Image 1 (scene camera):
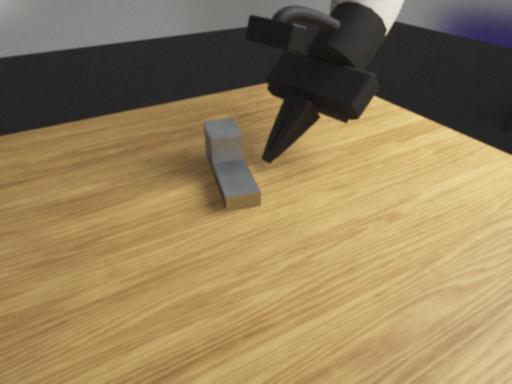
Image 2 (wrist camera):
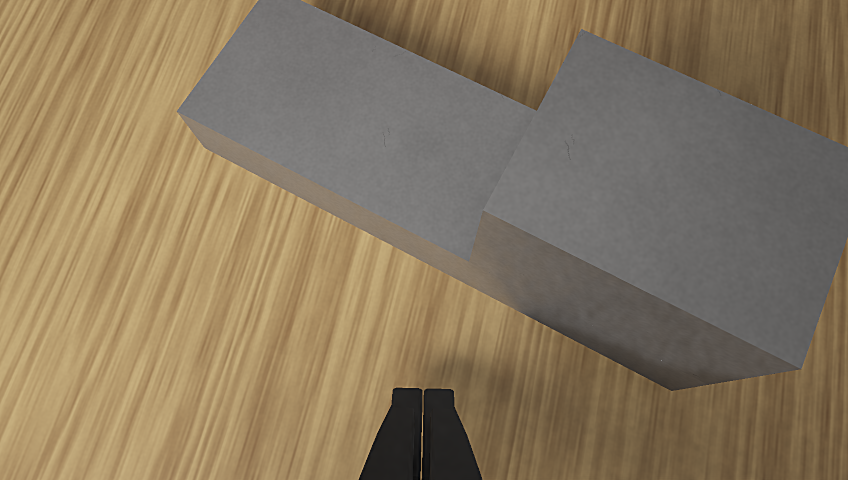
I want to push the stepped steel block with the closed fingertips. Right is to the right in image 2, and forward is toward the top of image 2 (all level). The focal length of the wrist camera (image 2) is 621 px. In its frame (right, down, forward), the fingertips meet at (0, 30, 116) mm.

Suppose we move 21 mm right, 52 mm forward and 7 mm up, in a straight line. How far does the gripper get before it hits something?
About 22 mm
